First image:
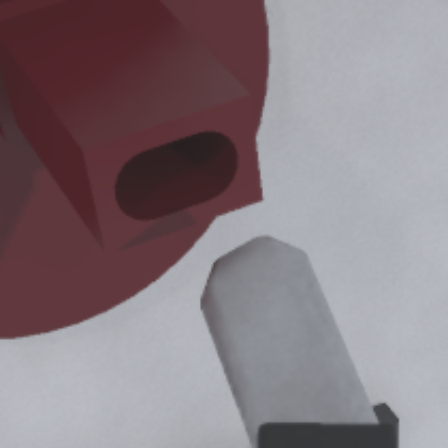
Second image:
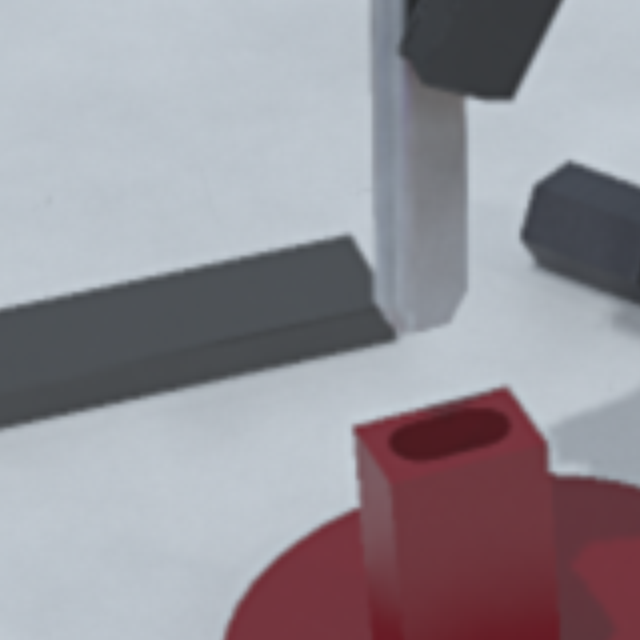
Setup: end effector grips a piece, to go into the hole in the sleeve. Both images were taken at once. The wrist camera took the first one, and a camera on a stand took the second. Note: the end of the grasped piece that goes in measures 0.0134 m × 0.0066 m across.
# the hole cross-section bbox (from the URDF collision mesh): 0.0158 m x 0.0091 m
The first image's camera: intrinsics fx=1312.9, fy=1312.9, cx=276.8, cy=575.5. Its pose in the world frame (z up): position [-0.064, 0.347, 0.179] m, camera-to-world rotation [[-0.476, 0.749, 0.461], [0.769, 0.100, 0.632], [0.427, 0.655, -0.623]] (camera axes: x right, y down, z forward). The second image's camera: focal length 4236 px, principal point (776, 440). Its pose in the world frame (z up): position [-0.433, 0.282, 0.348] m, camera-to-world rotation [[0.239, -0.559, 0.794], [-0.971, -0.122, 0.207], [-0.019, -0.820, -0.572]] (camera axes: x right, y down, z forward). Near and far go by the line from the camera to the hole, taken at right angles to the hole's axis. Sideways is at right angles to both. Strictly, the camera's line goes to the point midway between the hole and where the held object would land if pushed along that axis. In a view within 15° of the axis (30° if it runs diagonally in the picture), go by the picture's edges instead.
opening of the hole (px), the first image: (177, 176)
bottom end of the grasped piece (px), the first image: (243, 257)
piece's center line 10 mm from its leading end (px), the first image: (270, 323)
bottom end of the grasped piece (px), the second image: (422, 325)
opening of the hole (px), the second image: (449, 434)
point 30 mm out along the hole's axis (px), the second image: (434, 230)
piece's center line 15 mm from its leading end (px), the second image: (420, 208)
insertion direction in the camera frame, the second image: [0.02, 0.82, 0.57]
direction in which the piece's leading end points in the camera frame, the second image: [-0.01, 0.95, 0.32]
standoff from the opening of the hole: 14.9 mm
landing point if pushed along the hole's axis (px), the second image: (430, 424)
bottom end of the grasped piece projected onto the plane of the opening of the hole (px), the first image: (192, 194)
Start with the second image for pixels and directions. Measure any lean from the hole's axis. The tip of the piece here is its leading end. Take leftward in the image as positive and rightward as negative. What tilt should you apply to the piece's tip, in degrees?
-4°
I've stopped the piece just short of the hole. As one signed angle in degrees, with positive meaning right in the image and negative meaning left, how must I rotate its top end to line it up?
-4°
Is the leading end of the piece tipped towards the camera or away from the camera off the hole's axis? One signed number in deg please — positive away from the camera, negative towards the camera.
-16
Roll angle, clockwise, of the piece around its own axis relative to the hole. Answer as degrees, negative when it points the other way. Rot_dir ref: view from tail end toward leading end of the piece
-23
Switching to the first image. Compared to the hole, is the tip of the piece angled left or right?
Right.
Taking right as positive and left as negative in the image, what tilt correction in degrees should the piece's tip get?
-14°
